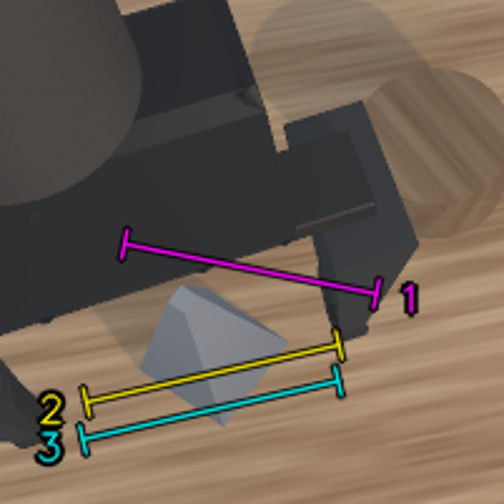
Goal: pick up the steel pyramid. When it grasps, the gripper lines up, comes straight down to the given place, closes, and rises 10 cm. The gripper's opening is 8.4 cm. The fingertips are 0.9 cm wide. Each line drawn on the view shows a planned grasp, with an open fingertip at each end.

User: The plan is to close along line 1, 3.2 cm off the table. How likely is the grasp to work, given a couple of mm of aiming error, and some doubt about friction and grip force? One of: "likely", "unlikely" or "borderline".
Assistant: unlikely
